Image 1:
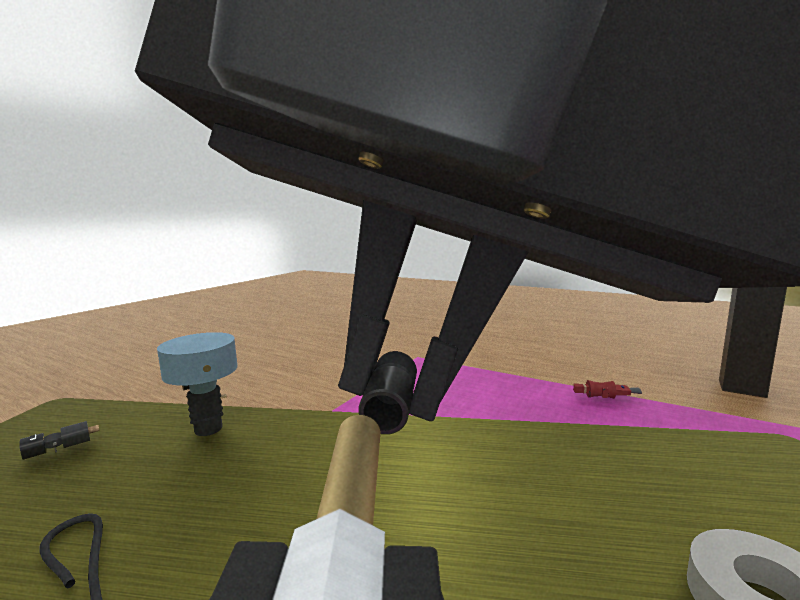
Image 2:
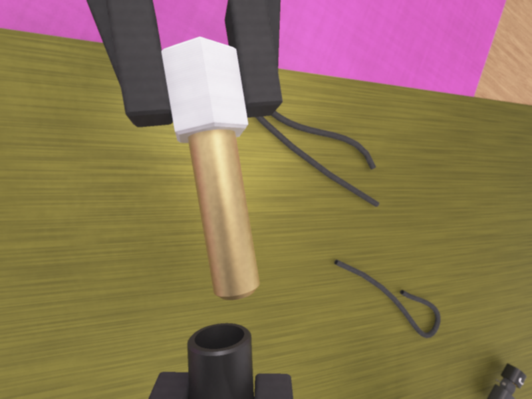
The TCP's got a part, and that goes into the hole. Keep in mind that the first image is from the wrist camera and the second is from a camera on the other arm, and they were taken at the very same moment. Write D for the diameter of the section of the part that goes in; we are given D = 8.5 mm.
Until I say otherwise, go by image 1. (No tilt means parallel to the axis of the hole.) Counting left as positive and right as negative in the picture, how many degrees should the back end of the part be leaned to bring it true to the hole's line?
6.6°
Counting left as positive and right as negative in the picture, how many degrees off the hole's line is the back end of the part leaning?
-6.6°
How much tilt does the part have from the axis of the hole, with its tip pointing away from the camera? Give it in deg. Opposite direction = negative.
2.3
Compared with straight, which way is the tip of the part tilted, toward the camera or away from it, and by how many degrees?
Away from the camera, 2.3°
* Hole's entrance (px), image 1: (383, 413)
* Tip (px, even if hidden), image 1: (360, 430)
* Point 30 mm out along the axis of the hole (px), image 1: (351, 516)
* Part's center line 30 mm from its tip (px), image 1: (339, 554)
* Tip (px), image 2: (237, 293)
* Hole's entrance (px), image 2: (219, 335)
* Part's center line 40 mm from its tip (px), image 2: (201, 74)
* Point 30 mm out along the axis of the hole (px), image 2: (212, 168)
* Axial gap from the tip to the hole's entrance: 7.2 mm
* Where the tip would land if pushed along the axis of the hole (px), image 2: (239, 332)
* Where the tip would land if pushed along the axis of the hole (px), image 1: (367, 412)
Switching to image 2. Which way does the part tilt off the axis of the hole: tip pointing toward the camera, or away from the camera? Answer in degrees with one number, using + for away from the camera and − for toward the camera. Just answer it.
1.1
